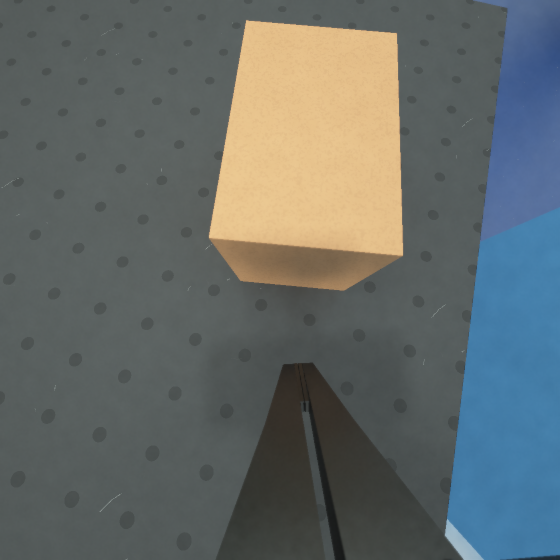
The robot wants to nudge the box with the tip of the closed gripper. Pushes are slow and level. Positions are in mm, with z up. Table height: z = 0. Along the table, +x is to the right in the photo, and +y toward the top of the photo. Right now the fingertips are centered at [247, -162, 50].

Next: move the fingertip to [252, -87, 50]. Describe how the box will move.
It slides along with almost no turn.

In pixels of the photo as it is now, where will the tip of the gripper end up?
[303, 234]

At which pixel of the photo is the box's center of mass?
[304, 180]

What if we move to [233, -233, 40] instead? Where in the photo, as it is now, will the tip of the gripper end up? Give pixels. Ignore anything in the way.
[270, 515]

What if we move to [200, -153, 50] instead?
[209, 350]
